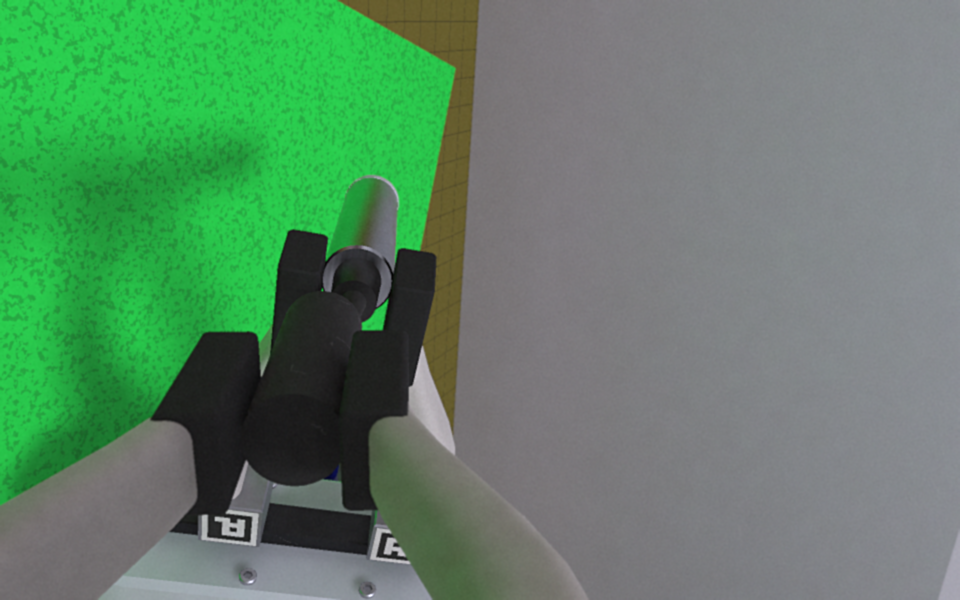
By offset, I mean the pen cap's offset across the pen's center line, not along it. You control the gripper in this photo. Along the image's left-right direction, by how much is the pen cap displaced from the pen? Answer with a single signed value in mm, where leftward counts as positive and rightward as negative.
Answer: +5.0 mm
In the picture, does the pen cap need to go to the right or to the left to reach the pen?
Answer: It needs to go to the right.
